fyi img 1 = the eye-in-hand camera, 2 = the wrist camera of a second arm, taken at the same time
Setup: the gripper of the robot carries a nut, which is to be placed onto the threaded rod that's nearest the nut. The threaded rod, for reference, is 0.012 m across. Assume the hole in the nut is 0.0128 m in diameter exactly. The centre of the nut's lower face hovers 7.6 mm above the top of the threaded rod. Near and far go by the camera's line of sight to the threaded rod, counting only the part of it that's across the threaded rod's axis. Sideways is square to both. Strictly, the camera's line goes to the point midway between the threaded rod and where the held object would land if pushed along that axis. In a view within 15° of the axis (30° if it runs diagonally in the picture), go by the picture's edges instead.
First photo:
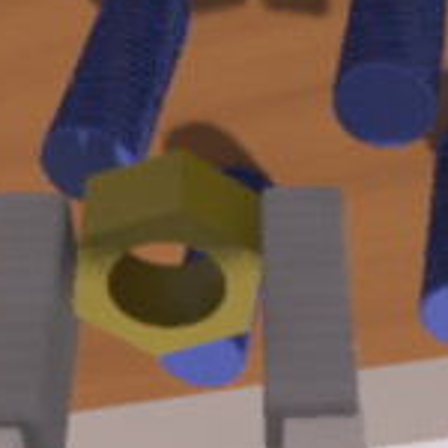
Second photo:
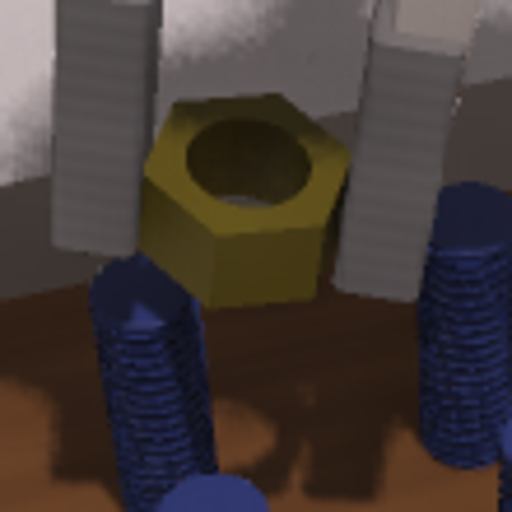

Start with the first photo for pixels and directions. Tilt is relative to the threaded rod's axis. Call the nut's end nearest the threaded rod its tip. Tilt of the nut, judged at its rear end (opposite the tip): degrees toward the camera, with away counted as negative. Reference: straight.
3°
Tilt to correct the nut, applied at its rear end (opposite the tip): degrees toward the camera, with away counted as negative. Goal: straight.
-3°
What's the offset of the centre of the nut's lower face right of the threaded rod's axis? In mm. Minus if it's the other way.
11
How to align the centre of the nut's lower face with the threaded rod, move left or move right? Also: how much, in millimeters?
Left, 11 mm
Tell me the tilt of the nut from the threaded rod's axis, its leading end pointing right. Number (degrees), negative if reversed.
-9
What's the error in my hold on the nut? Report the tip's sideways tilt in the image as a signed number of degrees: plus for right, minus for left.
-9°
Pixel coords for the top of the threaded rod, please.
(87, 169)
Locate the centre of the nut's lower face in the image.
(170, 223)
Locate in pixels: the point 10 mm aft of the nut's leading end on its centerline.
(167, 285)
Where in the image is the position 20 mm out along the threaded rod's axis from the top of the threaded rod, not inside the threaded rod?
(42, 289)
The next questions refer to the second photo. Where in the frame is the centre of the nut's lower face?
(240, 239)
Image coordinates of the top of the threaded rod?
(141, 287)
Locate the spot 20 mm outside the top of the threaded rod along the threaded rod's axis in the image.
(120, 138)
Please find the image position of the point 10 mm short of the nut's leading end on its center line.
(248, 164)
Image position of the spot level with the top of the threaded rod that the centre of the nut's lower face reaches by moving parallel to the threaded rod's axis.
(245, 293)
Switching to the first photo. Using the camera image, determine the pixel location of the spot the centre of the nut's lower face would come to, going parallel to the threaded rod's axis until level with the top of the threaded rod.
(183, 179)
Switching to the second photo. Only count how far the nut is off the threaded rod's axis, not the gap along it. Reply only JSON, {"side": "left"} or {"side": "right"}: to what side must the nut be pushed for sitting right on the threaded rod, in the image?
{"side": "left"}
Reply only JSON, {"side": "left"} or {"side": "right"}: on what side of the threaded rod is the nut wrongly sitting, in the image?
{"side": "right"}
